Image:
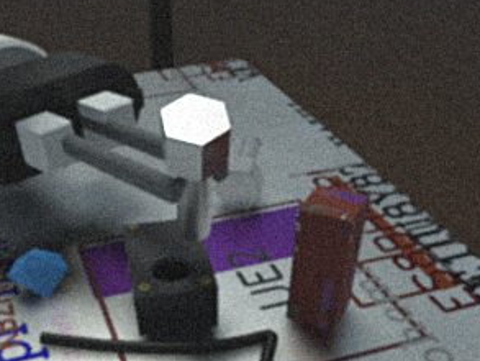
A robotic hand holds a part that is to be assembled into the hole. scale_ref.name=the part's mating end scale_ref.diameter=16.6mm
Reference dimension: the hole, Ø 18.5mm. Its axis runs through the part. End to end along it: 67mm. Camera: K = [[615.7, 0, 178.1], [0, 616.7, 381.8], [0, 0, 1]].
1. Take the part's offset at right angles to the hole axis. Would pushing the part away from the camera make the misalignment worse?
Yes
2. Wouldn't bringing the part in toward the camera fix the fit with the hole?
Yes
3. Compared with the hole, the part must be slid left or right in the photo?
Left
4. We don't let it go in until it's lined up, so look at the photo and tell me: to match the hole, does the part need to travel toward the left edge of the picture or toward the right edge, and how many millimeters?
Toward the left edge, 12.1 mm
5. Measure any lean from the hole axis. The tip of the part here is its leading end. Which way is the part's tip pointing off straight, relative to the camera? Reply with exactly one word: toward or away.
away
